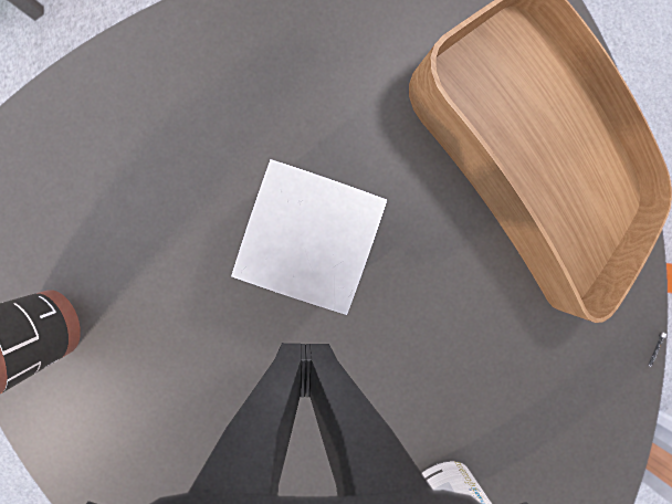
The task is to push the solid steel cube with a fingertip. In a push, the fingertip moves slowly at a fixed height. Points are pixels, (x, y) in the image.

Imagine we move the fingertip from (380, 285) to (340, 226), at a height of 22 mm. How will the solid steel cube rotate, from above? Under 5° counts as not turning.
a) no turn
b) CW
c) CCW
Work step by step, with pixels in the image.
In the image, it goes mostly up.
The center of mass is at (307, 235).
The push's line passes right of the center of mass.
Pushing up, right of the center of mass, turns it counterclockwise.
Answer: c
